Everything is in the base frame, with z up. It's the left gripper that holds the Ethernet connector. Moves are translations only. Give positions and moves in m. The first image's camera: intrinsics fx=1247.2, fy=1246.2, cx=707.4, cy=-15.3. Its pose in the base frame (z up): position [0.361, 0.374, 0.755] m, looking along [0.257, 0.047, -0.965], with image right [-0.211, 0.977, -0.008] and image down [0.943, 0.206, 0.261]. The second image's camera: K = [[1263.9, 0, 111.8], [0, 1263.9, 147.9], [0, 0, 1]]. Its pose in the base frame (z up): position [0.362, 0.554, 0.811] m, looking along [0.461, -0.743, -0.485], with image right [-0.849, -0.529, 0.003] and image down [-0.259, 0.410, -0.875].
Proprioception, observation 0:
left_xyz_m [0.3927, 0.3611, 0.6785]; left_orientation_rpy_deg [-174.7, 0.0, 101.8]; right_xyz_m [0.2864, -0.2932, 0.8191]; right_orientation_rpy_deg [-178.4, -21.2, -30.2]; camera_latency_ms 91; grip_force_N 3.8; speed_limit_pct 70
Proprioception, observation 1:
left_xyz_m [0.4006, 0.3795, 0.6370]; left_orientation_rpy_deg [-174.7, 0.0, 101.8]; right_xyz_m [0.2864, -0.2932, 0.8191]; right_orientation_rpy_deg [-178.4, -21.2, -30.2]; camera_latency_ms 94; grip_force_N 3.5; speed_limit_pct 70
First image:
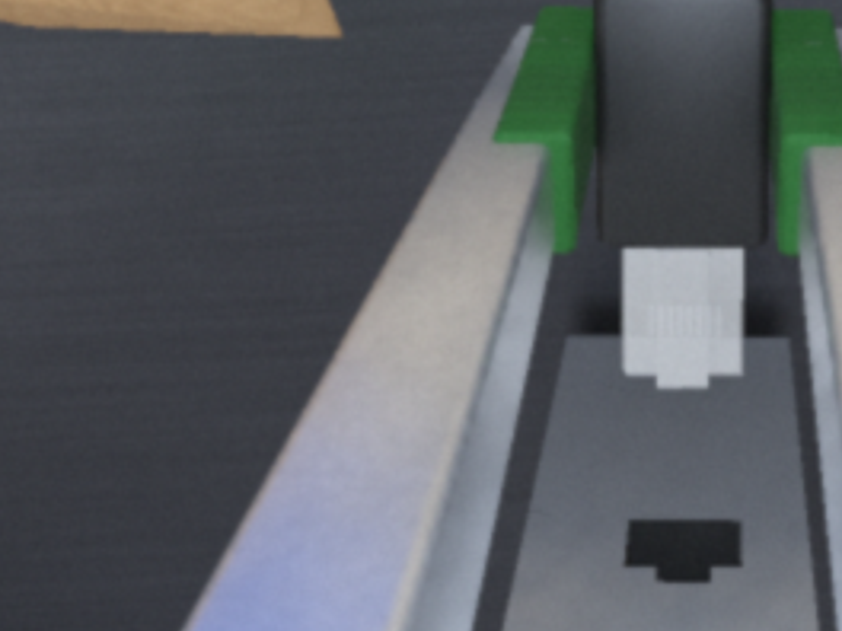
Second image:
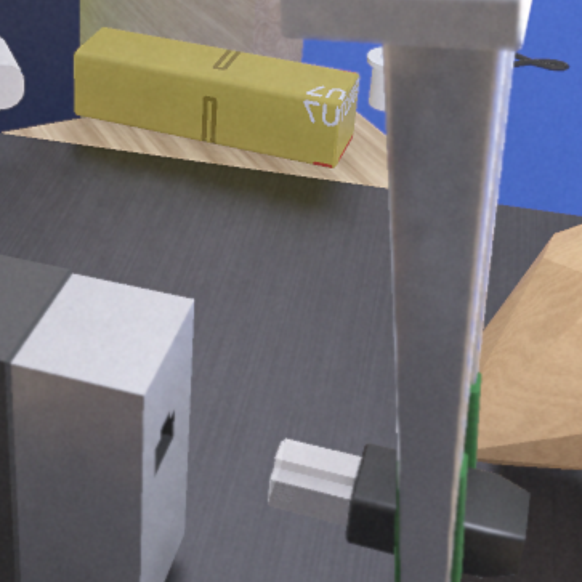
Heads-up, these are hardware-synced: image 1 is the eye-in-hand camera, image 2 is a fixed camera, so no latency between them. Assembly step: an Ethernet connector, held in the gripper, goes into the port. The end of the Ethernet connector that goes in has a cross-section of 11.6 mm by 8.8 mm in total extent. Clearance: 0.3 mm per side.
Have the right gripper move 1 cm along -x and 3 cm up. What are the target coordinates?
[0.2764, -0.2932, 0.8491]

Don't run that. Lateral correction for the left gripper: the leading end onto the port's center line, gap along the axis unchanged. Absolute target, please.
[0.4006, 0.3796, 0.6373]

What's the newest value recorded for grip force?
3.5 N
